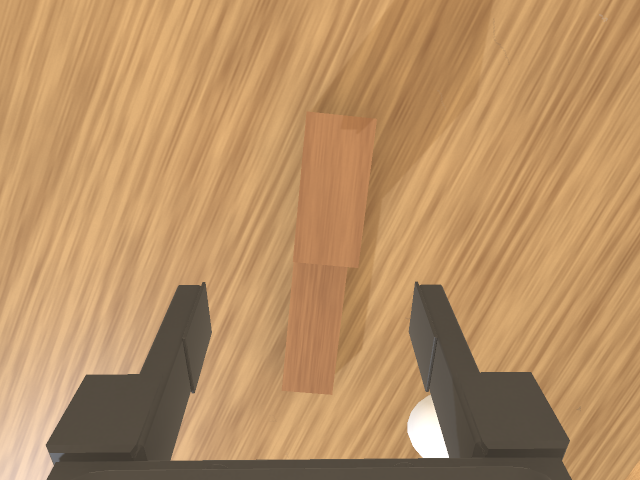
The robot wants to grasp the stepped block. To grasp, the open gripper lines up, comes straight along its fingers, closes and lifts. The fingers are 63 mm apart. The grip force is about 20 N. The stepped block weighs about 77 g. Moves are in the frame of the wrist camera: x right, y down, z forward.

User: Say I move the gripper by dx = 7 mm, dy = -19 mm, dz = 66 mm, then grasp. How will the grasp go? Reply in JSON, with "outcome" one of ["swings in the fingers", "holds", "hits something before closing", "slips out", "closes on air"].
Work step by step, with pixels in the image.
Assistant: Open fingertips: (258, 243) and (397, 243)
Their height above the table: 35 mm
Way in: clear.
The fingers overlap it by 22 mm from their tips.
Width at the pads: 27 mm
Once gripped, the pads press on it head-on.
Weight: about 77 g
Center of mass: (325, 226)
The pads can hold that.
Answer: {"outcome": "holds"}

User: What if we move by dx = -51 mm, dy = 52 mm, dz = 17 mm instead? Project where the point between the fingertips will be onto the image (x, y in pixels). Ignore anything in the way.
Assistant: (165, 451)

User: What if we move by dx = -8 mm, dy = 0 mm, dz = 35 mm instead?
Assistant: (292, 294)

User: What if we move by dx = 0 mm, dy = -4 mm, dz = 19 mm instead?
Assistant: (311, 288)

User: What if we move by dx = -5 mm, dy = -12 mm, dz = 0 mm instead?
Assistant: (295, 269)

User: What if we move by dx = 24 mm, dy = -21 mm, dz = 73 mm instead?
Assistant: (364, 241)

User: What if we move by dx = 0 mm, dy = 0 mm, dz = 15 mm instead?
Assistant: (311, 301)

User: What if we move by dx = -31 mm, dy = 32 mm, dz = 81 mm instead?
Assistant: (250, 348)

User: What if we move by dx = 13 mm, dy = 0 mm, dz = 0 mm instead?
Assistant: (351, 307)
